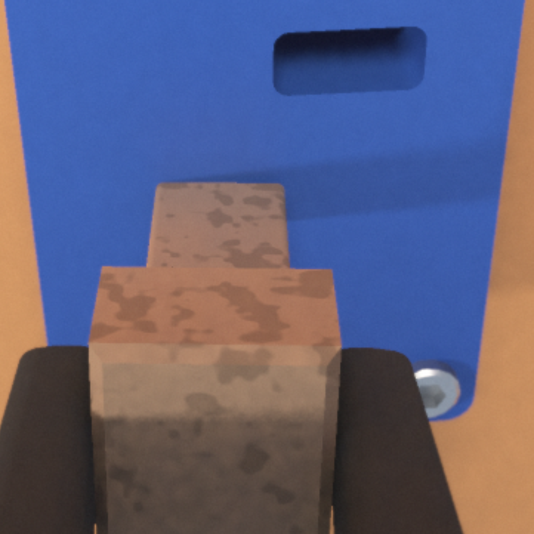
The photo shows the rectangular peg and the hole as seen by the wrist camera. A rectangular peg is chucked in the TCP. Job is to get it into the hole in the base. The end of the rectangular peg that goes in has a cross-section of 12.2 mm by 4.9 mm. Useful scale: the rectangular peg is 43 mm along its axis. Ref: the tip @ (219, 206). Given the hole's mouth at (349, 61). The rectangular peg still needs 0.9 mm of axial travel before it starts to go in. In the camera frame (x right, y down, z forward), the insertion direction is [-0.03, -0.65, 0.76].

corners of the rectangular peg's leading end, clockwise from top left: (155, 182), (284, 183), (283, 230), (156, 229)
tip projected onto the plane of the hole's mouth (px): (219, 201)
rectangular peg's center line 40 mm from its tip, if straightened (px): (248, 505)
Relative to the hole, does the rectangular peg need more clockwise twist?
No.
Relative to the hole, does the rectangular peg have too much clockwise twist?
Yes.
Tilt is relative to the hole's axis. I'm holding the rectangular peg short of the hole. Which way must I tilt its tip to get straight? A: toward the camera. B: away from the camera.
A
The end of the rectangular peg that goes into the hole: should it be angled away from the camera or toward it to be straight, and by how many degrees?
Toward the camera, 10°
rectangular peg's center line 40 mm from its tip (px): (213, 434)
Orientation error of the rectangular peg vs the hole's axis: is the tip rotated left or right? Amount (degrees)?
right, 2 deg
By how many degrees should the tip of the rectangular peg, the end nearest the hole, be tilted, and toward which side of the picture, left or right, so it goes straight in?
2° to the left
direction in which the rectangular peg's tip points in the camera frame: [0.04, -0.51, 0.86]
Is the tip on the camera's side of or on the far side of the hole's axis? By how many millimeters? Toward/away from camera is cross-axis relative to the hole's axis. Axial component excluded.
far side, 12.3 mm
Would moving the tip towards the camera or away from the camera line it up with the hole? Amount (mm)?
towards, 12.3 mm
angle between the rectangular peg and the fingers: 16 deg
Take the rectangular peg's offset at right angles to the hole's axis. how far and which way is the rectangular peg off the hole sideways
13.9 mm left
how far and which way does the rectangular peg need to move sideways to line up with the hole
13.9 mm right
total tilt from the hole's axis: 10 deg
